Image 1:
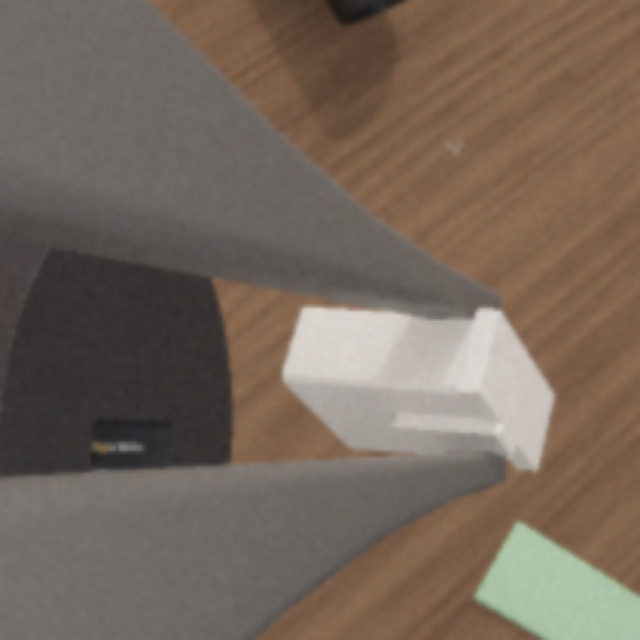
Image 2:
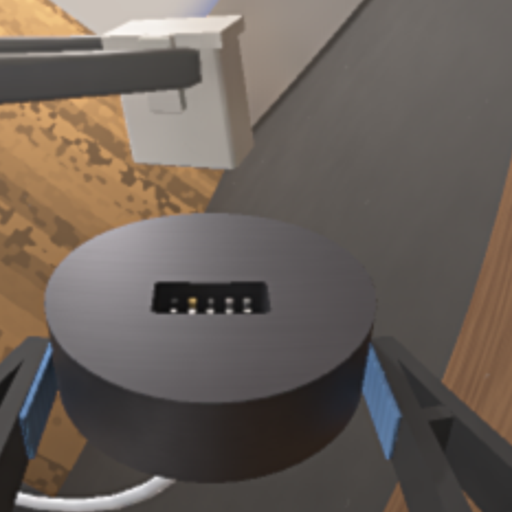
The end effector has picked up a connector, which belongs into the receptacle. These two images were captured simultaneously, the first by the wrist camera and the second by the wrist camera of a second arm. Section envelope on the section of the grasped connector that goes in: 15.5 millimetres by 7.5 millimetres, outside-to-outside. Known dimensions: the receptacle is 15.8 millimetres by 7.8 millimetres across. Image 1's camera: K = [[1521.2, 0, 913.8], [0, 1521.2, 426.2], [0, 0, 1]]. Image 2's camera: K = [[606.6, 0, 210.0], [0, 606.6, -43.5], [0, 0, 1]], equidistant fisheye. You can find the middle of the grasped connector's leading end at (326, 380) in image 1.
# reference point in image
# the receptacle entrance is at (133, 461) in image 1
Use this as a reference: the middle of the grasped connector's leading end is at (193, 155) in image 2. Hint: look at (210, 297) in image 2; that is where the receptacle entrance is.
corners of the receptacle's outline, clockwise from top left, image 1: (93, 418), (172, 421), (168, 500), (89, 507)
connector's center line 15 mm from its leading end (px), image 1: (481, 391)
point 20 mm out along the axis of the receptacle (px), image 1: (349, 470)
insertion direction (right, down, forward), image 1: [-1.00, -0.04, -0.04]
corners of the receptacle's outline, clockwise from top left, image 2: (154, 281), (266, 281), (271, 313), (149, 313)
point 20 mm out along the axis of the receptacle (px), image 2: (210, 168)
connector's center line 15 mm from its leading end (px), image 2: (176, 52)
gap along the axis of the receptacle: 18.2 mm
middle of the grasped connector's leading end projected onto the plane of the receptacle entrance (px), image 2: (194, 265)
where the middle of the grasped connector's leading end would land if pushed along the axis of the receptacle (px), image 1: (125, 372)
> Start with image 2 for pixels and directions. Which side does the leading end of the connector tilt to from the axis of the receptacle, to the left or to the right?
right
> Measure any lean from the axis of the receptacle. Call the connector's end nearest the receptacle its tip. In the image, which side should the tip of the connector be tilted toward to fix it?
Left
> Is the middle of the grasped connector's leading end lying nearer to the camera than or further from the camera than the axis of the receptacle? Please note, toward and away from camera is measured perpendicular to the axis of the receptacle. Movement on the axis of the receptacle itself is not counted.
further
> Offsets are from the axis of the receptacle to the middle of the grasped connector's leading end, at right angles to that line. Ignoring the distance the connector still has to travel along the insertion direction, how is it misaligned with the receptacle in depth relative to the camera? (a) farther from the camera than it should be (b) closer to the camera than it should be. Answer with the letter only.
a
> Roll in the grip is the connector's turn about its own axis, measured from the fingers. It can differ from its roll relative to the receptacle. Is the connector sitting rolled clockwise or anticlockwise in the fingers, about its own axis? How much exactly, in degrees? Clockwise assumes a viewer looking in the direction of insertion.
clockwise, 25 degrees
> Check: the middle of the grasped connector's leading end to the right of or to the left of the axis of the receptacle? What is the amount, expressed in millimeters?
left, 2.2 mm
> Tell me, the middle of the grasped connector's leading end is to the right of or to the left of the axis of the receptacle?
left
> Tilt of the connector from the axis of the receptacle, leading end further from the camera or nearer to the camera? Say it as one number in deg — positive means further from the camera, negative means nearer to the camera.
2
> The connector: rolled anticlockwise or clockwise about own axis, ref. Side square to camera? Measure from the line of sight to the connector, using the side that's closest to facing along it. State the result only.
clockwise
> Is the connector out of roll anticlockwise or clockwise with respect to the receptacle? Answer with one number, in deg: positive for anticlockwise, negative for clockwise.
-24
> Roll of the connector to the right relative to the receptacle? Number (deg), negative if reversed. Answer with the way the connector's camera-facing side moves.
-24
